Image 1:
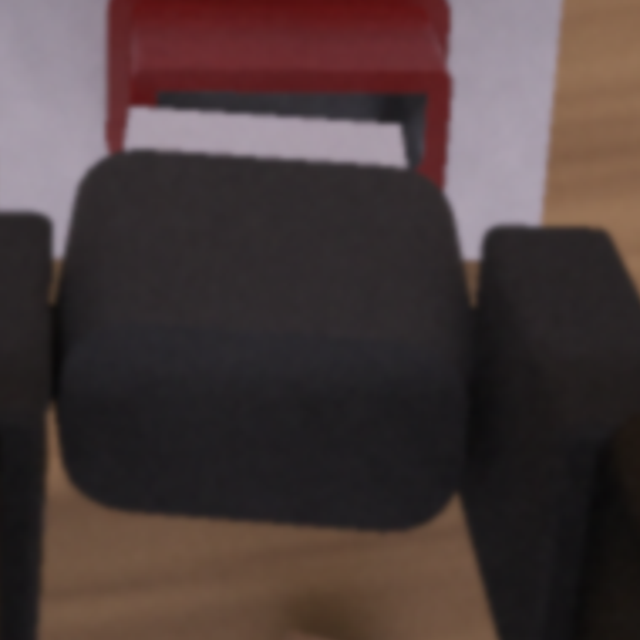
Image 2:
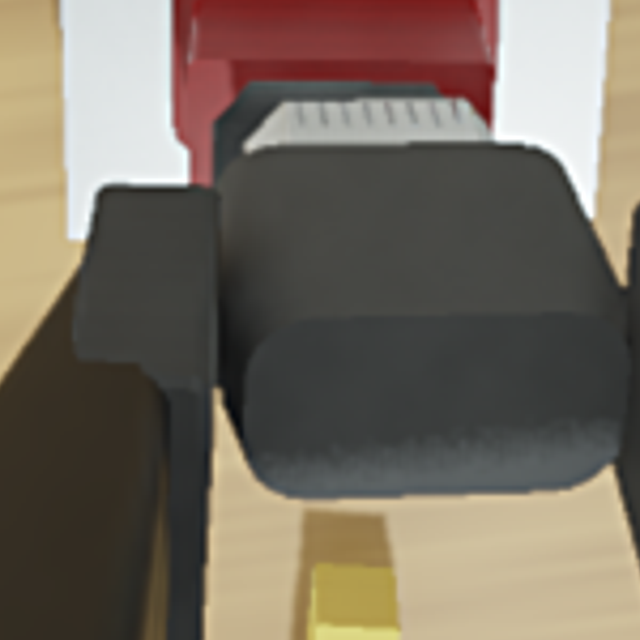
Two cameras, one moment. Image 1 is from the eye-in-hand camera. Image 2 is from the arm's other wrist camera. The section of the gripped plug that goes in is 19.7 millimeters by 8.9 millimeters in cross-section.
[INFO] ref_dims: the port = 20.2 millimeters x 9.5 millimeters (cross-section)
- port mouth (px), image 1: [290, 148]
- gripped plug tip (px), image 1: [261, 168]
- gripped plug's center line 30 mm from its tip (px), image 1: [260, 427]
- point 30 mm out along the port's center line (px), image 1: [338, 398]
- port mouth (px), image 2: [339, 136]
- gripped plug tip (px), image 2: [371, 151]
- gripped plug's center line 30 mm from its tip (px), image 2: [437, 405]
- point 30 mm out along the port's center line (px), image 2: [355, 378]
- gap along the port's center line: 0.0027 m
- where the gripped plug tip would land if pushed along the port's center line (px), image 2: [370, 134]
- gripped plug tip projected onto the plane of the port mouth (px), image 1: [258, 151]
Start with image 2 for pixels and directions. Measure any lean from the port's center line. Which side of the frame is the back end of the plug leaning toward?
Right
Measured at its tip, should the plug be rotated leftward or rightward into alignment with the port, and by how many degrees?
Rightward, 5°
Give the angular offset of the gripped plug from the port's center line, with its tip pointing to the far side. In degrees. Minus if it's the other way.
-1
